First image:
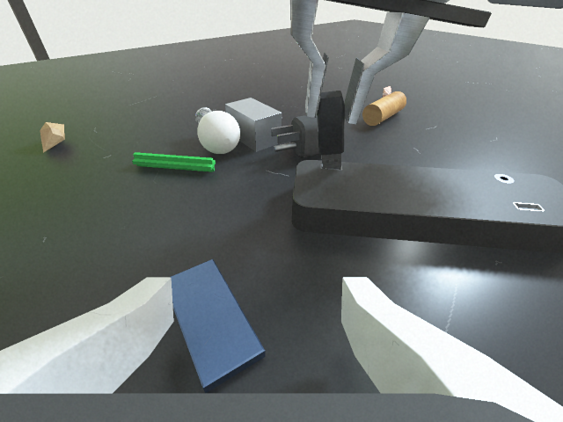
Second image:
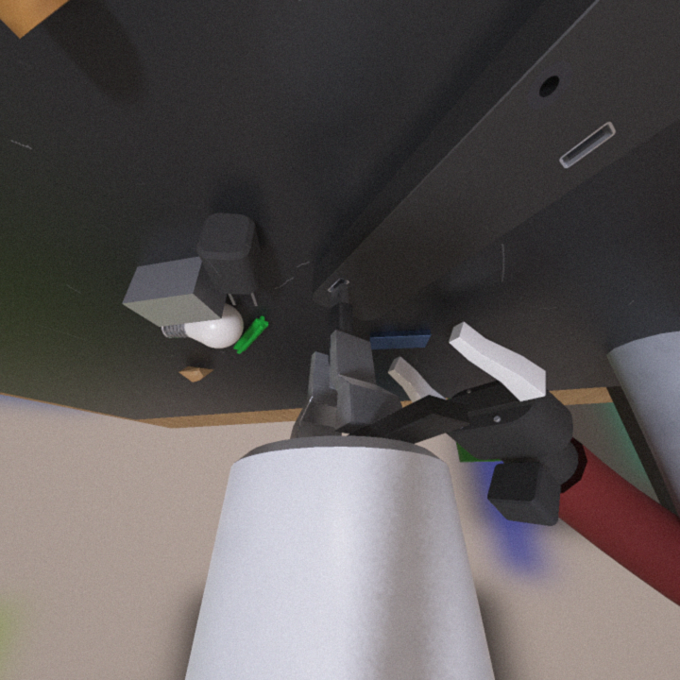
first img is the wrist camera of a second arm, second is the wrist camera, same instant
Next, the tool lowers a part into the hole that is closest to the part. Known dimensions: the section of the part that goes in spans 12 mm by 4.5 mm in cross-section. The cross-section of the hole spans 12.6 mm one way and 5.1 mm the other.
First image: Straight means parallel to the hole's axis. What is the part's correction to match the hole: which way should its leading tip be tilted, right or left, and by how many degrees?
Left, 7 degrees
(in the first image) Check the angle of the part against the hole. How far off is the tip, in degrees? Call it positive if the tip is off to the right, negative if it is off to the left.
+7°
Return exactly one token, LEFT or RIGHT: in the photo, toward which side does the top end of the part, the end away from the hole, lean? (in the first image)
LEFT
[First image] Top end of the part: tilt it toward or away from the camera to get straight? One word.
away
